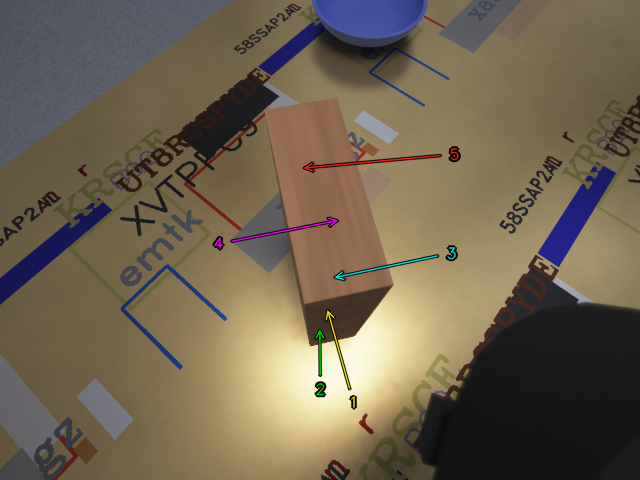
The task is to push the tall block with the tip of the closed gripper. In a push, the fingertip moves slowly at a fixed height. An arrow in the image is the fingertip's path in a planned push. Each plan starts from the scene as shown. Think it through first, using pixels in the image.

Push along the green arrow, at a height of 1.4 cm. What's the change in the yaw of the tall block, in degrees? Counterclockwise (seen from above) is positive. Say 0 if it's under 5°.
Center of mass: (320, 249)
Path: (320, 375) to (319, 330)
The line of the push goes through the center of mass.
That leaves almost no lever to turn it.
Answer: 0

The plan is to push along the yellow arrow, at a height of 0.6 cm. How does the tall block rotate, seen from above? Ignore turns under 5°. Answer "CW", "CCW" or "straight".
Center of mass: (320, 249)
Path: (349, 388) to (327, 311)
The line of the push goes through the center of mass.
That leaves almost no lever to turn it.
Answer: straight
